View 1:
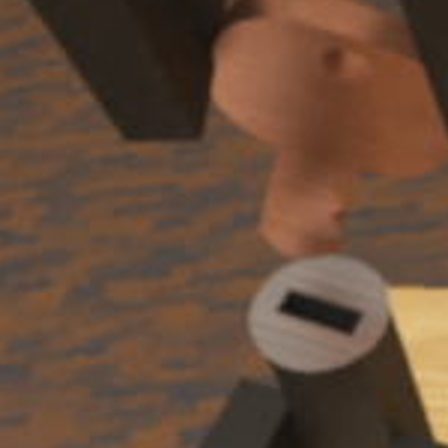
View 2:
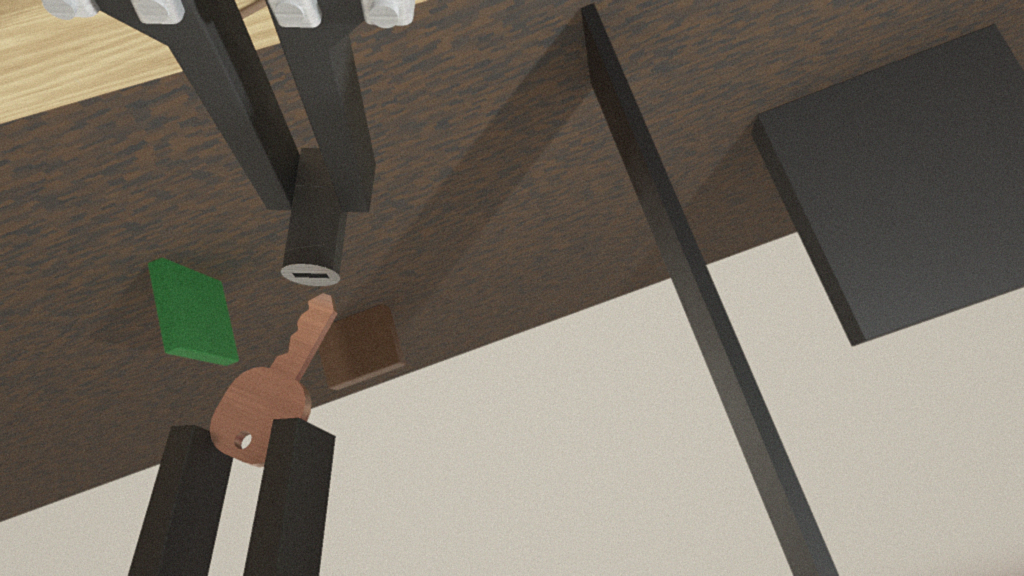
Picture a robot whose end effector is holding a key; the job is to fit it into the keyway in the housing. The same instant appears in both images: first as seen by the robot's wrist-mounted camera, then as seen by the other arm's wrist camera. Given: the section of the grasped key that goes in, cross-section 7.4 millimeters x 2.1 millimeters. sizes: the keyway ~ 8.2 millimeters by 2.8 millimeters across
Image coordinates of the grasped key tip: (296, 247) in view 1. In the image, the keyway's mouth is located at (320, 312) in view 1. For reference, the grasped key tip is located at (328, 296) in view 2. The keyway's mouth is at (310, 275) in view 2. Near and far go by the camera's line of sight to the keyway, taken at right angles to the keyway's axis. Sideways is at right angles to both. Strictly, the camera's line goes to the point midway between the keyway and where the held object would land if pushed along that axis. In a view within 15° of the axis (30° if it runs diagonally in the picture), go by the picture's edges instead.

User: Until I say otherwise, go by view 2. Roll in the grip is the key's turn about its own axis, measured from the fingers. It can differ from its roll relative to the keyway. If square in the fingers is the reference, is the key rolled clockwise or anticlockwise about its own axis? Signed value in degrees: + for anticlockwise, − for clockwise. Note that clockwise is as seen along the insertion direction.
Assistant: -8
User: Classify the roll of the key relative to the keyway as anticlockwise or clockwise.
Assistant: Anticlockwise
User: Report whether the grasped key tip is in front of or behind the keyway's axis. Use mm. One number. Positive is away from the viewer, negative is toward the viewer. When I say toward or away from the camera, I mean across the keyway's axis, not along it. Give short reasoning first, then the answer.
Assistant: View 2: tip at (328, 296), keyway at (310, 275)
View 1: tip at (296, 247), keyway at (320, 312)
Let g be the gap along the axis, d the offset away from view 2's camera, and s the offset to the right in view 2
s ≈ 4.7 mm
In view 2 it looks 4.4 mm out along the axis: 0.93 g + 0.36 d - 0.01 s = 4.4
In view 1 it looks 0.2 mm across the axis (right is positive): 0.88 d - 0.48 s = 0.2
Solving: g = 3.7 mm, d = 2.8 mm
Final answer: 2.8
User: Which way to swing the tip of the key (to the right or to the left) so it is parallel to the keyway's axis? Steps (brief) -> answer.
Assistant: Tip at (328, 296)
30 mm back along its center line: (263, 411)
If it were straight, that would be at (312, 422)
The difference has a component of 50.5 px to the left
At about 4.7 px/mm, that's 50.5 / 4.7 = 10.7 mm
Its back end leans asin(10.7 / 30) = 21° that way, so its tip points to the right
Final answer: Left
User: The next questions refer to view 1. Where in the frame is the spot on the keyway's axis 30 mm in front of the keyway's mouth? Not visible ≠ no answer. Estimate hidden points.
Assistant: (241, 114)
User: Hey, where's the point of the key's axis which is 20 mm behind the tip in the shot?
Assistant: (323, 149)
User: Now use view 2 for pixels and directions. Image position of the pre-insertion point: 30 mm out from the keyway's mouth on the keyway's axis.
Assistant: (292, 402)
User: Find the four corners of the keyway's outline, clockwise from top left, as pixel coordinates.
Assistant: (291, 272), (326, 273), (329, 278), (295, 277)
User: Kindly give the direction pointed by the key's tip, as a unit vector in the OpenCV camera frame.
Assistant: [0.40, -0.85, 0.34]
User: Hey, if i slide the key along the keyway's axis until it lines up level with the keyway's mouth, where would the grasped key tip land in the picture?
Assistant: (330, 282)
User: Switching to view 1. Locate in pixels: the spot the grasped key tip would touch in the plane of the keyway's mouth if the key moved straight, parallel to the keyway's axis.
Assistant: (305, 269)
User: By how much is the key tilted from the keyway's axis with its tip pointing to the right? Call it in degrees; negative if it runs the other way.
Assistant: -15
